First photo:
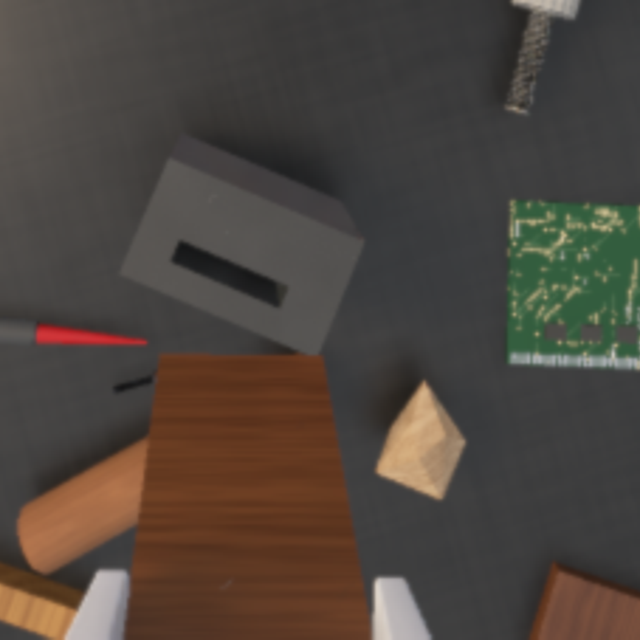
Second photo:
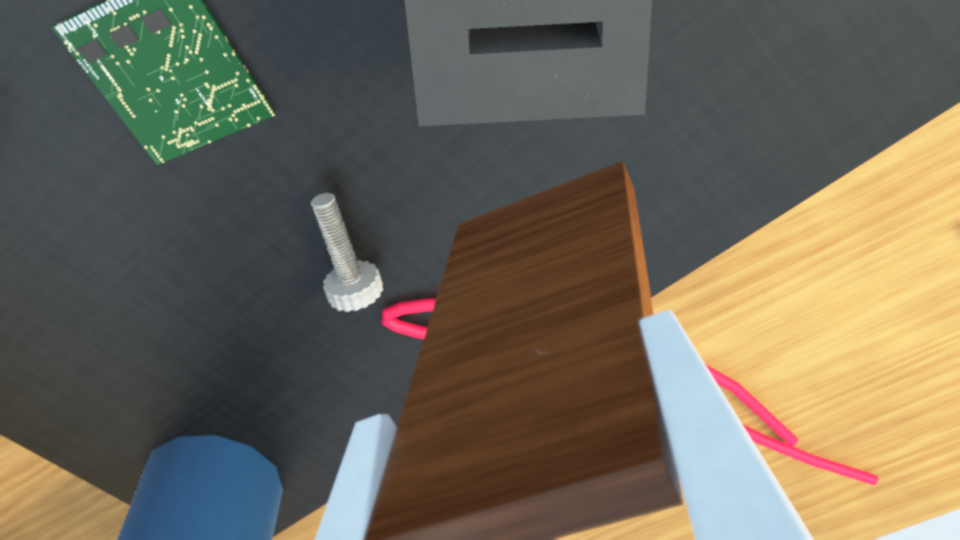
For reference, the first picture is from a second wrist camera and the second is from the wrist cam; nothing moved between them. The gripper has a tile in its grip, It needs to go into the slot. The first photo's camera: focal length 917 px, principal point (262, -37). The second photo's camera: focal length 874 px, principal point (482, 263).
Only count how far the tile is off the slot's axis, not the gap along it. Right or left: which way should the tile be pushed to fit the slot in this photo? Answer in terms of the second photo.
It should be pushed to the right.
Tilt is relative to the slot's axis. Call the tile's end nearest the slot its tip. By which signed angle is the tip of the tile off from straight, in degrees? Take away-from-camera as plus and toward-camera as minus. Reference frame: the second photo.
+11°
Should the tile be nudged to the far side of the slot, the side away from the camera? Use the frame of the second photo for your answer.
No
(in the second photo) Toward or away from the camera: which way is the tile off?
Away from the camera
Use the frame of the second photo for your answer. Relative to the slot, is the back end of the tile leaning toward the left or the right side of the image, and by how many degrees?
Toward the left side, 4 degrees
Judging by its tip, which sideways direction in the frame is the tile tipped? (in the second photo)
Right
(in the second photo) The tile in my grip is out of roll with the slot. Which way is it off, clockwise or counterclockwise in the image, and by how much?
Counterclockwise, by 22°.
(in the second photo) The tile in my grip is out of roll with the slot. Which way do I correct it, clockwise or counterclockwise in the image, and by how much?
Clockwise, by 22°.
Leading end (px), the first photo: (240, 367)
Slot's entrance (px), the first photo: (229, 274)
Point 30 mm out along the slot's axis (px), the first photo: (228, 302)
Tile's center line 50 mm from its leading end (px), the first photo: (244, 534)
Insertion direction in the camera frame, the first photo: [-0.03, 0.06, 1.00]
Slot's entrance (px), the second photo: (535, 38)
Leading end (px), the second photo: (544, 206)
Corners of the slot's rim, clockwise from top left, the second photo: (467, 28), (603, 21), (602, 47), (469, 54)
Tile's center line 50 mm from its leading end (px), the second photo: (533, 327)
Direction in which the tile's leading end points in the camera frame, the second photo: [0.10, -0.44, 0.89]
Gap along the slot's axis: 82.9 mm
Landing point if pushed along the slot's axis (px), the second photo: (526, 46)
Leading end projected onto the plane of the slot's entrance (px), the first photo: (239, 270)
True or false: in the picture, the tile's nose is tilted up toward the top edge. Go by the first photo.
True
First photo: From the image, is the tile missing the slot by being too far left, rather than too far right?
No
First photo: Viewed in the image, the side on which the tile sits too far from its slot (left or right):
Right
